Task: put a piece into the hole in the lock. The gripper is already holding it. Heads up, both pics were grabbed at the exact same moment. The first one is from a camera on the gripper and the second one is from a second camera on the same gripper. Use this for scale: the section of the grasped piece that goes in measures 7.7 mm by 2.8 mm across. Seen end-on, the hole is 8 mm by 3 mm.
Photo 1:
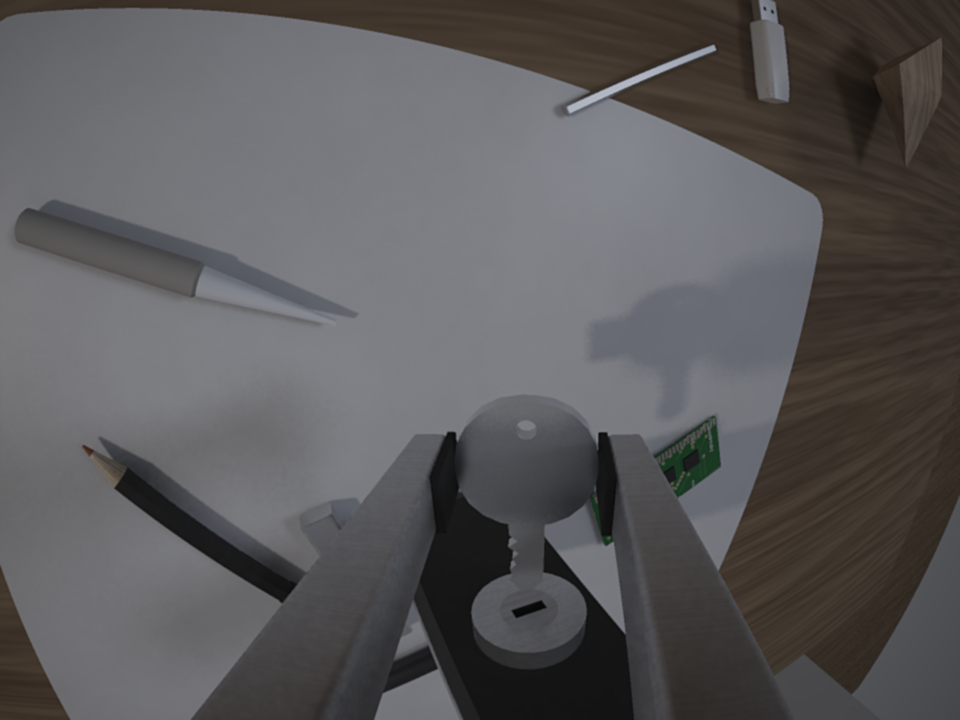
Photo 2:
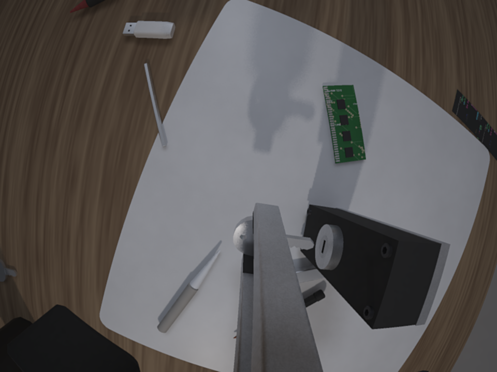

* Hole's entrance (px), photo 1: (529, 609)
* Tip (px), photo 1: (525, 586)
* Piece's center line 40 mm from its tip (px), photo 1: (526, 434)
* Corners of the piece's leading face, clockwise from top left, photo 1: (521, 582), (531, 582), (530, 590), (520, 590)
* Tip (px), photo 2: (313, 244)
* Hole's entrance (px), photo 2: (323, 246)
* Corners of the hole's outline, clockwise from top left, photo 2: (324, 239), (325, 240), (323, 253), (321, 252)
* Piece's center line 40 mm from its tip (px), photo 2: (246, 235)
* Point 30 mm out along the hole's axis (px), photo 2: (274, 241)
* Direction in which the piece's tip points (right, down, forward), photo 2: [0.98, 0.18, 0.09]
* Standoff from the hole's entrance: 6.2 mm
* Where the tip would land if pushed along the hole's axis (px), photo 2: (322, 245)
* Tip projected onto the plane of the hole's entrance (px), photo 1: (525, 604)
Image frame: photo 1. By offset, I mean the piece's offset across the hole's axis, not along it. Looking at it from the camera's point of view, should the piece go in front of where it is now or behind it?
front
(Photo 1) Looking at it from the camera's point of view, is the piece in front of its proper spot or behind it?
behind
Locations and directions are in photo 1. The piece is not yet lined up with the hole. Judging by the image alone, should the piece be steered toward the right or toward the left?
Toward the right
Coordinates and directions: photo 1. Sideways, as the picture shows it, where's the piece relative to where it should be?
Too far left
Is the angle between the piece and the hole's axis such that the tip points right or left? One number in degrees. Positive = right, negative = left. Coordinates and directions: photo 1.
-1
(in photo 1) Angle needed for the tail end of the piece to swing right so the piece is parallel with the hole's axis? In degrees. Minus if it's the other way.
-1
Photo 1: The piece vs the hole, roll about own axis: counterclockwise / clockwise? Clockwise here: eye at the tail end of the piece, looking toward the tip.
Clockwise
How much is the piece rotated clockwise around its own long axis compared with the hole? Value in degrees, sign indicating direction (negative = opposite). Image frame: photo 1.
28
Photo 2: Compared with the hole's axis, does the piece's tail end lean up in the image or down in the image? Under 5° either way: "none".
none
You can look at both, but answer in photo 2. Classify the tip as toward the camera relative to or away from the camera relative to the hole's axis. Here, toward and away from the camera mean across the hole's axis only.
Away
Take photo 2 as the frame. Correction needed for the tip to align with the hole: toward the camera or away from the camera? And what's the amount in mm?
Toward, 1.8 mm
